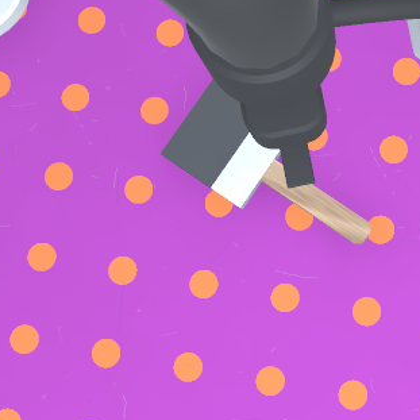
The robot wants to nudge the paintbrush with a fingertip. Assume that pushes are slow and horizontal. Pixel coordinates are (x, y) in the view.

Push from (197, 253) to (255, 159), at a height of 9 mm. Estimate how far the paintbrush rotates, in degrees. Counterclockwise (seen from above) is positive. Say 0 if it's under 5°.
0

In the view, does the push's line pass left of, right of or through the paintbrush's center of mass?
Through it

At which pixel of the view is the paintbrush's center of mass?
(255, 162)

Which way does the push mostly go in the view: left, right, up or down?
up
